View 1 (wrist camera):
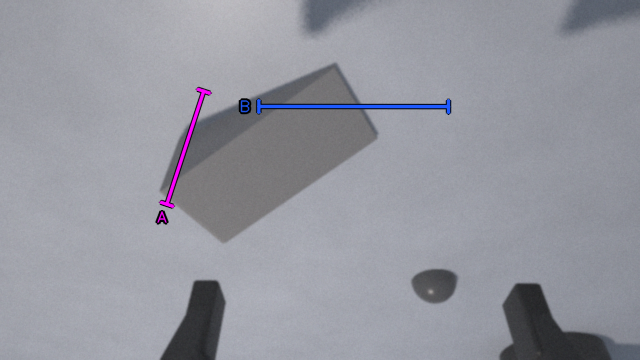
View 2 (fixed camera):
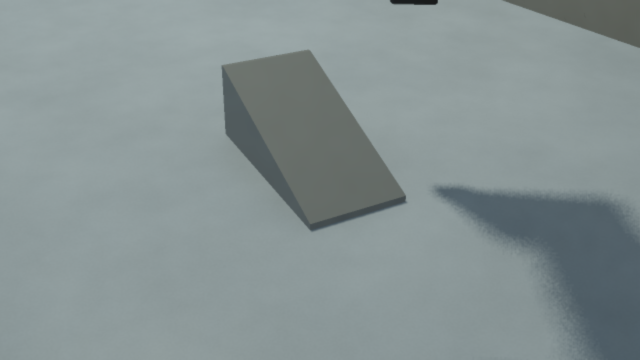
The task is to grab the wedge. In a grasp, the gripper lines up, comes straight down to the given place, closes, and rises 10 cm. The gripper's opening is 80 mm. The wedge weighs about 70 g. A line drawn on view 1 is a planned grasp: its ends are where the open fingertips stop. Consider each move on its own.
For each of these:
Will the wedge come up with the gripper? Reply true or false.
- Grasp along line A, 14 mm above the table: false
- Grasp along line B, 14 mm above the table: false
